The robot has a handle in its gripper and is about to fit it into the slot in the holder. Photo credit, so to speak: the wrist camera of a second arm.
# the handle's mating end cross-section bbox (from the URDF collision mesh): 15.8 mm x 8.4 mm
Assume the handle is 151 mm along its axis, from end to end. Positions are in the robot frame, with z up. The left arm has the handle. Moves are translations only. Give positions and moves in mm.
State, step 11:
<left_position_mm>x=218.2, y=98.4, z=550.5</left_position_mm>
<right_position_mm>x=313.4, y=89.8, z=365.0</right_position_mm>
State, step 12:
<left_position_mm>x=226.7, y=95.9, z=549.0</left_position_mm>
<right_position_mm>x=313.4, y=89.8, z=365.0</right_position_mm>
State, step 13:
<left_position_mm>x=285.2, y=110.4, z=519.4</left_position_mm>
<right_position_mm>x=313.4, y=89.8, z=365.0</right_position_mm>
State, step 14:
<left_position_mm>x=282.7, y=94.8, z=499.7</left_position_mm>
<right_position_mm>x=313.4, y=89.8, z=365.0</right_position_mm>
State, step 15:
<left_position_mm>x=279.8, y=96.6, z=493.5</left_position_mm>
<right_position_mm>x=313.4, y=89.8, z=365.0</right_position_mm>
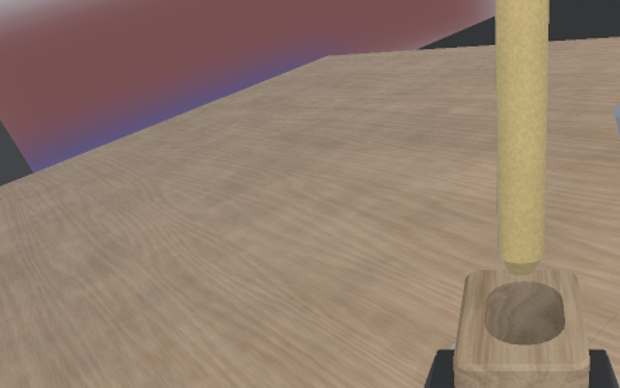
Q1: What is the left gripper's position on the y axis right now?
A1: 96.6
